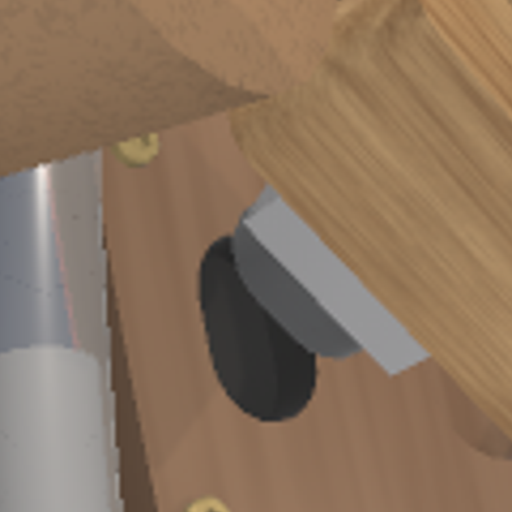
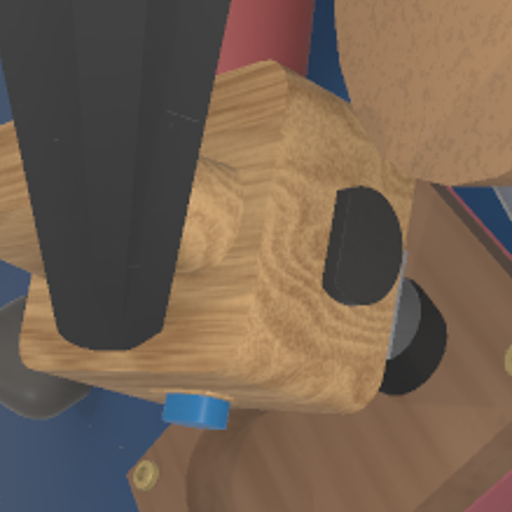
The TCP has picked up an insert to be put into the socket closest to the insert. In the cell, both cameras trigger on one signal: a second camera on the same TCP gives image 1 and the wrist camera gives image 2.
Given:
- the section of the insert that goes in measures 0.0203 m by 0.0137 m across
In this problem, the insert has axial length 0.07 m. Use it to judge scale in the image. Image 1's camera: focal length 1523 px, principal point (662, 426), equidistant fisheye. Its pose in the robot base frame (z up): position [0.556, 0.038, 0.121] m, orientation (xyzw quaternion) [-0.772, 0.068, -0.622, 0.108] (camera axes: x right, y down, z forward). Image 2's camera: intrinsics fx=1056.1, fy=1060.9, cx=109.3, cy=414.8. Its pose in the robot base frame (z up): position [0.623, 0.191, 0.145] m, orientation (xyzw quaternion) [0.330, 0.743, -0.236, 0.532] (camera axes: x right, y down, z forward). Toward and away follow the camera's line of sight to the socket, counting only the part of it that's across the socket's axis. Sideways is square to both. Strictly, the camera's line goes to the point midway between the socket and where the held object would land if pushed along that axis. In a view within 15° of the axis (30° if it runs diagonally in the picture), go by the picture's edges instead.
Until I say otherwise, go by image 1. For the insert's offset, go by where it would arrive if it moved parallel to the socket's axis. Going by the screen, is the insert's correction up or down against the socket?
The correction is down on the screen.
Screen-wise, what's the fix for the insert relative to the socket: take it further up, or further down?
Take it further down on the screen.
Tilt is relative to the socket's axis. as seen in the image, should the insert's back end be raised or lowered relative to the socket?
it should be lowered.
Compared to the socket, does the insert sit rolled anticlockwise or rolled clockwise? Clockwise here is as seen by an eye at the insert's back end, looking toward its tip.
anticlockwise
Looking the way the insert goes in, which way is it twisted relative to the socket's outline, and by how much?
Counterclockwise, 42°
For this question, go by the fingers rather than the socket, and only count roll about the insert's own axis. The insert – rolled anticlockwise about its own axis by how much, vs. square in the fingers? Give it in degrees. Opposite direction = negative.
-23
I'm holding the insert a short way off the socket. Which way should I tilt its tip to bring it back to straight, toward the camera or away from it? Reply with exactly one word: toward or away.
away
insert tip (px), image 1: (298, 283)
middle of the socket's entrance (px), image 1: (258, 326)
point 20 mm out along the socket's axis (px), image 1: (373, 271)
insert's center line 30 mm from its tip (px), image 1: (495, 165)
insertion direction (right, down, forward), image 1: [-0.79, 0.24, 0.57]
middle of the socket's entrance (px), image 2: (395, 335)
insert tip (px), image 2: (368, 320)
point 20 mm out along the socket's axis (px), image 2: (311, 291)
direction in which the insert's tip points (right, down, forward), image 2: [0.79, 0.20, 0.58]
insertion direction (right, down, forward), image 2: [0.79, 0.29, 0.55]
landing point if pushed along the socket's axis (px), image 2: (405, 339)
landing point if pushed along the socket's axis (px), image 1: (248, 307)
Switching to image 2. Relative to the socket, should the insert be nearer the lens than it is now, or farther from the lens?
Farther
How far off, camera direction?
2 mm too close to the camera.
